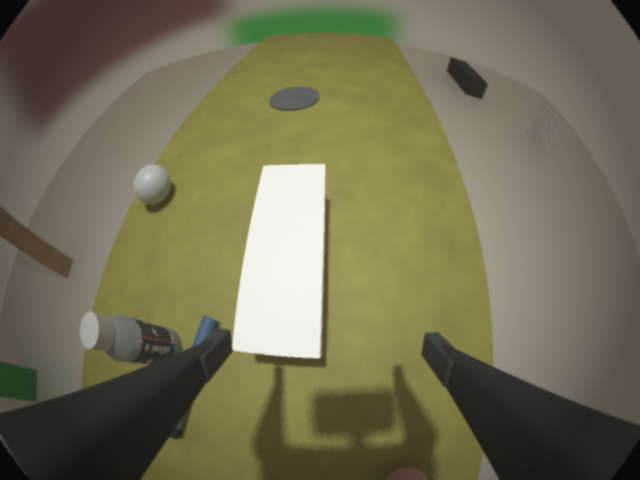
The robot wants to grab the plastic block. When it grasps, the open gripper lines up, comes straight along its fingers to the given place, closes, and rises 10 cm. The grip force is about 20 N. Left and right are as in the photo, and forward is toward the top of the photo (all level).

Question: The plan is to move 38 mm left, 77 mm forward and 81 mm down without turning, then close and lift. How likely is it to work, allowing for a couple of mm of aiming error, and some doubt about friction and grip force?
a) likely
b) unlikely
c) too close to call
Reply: a

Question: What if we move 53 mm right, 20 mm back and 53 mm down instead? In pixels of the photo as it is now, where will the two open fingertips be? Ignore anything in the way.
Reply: [338, 376] and [460, 364]

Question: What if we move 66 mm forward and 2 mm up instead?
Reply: [245, 220] and [406, 221]

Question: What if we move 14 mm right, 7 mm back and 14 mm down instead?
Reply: [267, 357] and [437, 354]

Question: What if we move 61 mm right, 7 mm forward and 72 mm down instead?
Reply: [347, 338] and [454, 331]

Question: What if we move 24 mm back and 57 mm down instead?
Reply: [261, 378] and [392, 381]

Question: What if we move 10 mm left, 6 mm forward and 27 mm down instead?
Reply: [234, 332] and [388, 338]

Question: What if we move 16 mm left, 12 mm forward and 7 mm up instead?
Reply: [200, 312] and [394, 321]

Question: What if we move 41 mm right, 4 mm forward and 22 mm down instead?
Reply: [318, 340] and [466, 331]
